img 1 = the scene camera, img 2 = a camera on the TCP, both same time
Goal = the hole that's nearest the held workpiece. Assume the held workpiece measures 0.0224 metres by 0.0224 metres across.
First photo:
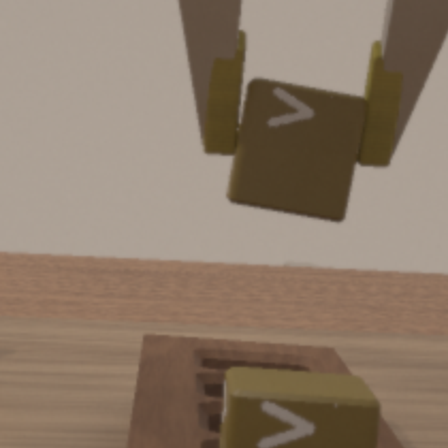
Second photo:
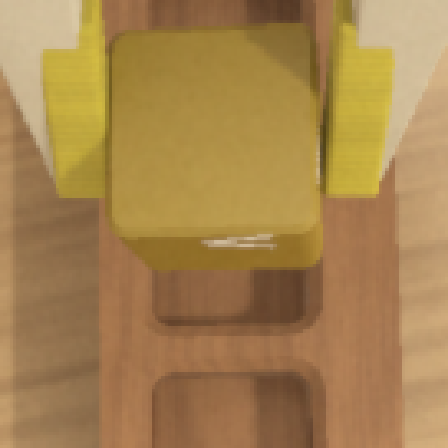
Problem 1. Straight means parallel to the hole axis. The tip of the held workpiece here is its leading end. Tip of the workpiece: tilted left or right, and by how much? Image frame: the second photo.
Right by 6°
